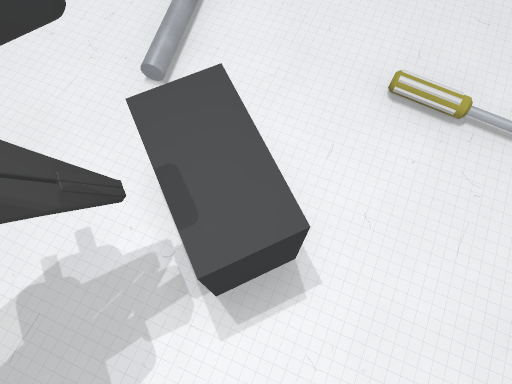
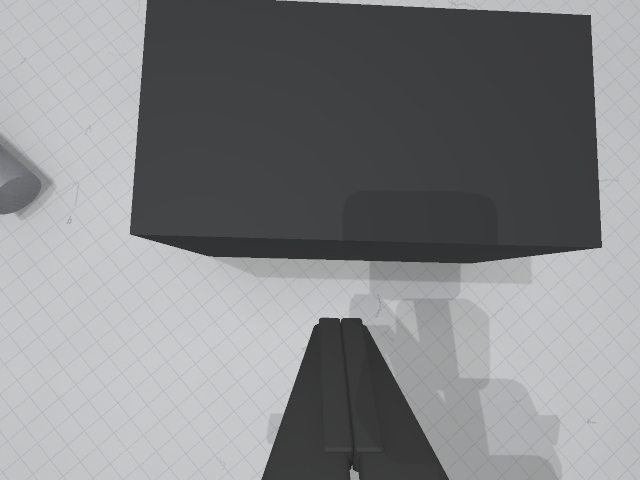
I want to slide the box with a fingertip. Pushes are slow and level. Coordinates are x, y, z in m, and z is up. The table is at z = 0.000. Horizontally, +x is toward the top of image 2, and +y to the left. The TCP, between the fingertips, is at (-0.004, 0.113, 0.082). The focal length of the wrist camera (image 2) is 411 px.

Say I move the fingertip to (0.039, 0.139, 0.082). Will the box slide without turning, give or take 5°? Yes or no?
No

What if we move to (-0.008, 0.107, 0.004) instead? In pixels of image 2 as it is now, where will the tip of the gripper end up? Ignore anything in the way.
(339, 319)

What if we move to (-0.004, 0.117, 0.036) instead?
(322, 314)

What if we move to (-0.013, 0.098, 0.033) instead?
(367, 336)

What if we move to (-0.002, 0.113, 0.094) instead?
(343, 325)

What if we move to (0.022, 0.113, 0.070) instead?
(336, 238)

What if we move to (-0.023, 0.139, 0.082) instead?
(247, 398)

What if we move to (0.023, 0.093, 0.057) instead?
(391, 240)

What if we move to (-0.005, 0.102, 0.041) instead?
(361, 319)
